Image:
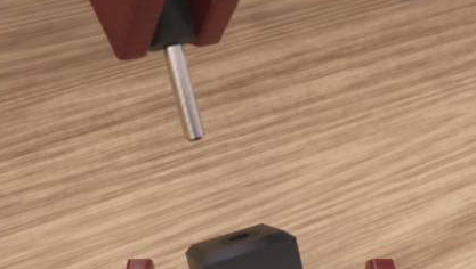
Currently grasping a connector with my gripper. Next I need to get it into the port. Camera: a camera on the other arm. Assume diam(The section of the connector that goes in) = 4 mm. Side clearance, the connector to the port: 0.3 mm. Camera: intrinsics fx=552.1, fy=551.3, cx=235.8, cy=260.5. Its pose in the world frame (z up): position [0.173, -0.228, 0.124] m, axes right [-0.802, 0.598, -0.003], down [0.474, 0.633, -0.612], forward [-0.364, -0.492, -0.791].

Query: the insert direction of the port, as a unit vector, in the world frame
[0.16, 0.62, -0.77]
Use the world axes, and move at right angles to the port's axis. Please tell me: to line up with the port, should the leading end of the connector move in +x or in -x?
-x
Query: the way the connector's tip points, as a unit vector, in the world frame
[0.16, 0.62, -0.77]
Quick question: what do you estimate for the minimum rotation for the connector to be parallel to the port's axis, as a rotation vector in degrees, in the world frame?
[0, 0, 0]
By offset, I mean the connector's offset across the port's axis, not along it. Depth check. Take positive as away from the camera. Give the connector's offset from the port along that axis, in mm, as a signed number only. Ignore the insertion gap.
-2.2
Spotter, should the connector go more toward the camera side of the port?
No
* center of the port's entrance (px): [239, 237]
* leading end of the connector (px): [196, 140]
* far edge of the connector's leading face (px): [196, 140]
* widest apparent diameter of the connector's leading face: 14 px
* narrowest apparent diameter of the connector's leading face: 0 px
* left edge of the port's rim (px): [228, 240]
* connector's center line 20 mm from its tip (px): [168, 33]
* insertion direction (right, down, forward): [0.24, 0.94, 0.24]
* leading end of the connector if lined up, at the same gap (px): [213, 136]
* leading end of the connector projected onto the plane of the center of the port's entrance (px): [223, 243]
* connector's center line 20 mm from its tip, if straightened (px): [168, 33]
